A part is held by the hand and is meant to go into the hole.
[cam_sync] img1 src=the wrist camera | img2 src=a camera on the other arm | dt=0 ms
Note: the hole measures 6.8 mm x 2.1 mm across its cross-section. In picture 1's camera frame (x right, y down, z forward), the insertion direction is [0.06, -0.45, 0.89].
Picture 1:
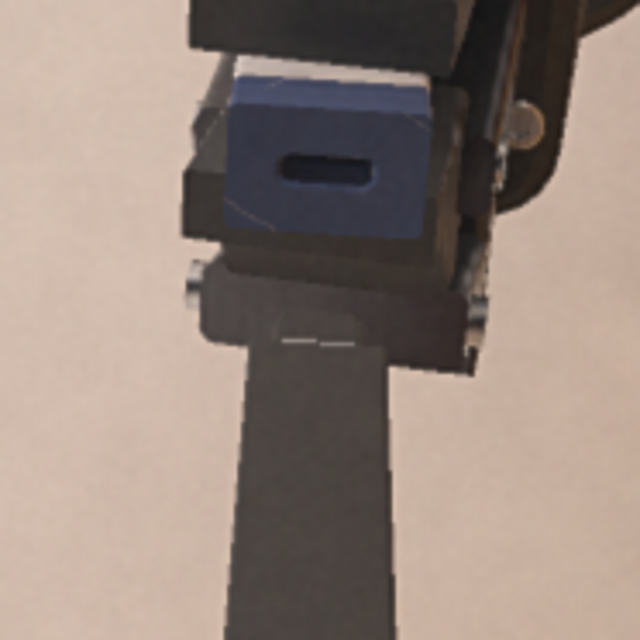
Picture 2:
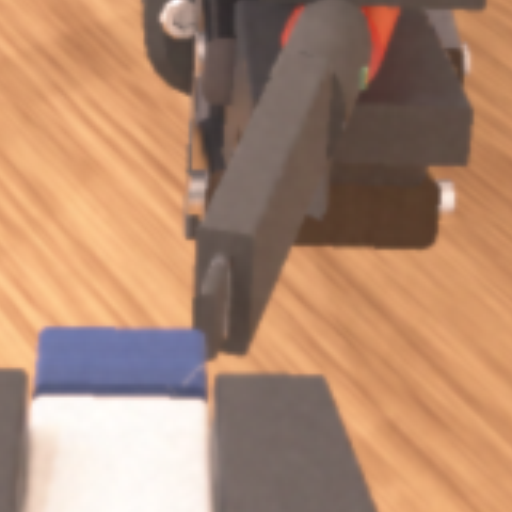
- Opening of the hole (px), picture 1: (326, 172)
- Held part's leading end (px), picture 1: (318, 317)
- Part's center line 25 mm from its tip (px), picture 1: (310, 599)
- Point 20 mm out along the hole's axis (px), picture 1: (320, 293)
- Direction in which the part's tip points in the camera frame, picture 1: [0.05, -0.66, 0.75]
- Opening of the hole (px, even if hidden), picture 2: (119, 437)
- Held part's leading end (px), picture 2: (206, 327)
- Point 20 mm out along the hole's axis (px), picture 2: (123, 267)
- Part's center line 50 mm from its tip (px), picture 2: (329, 53)
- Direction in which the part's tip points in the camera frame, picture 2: [-0.25, 0.26, -0.93]
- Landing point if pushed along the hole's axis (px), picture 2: (212, 439)
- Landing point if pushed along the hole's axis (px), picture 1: (321, 241)
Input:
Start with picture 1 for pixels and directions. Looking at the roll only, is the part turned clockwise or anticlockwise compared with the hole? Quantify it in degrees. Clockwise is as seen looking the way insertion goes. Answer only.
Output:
Anticlockwise, 0.7°
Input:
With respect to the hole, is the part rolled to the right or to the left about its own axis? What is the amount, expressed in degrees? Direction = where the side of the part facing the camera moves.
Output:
Left, 0.7°
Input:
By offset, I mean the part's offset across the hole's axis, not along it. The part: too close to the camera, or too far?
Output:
Too far
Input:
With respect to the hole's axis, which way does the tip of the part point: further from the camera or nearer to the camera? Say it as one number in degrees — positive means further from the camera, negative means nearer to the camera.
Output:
-14.1
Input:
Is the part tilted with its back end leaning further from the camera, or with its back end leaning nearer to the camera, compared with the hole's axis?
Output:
Further
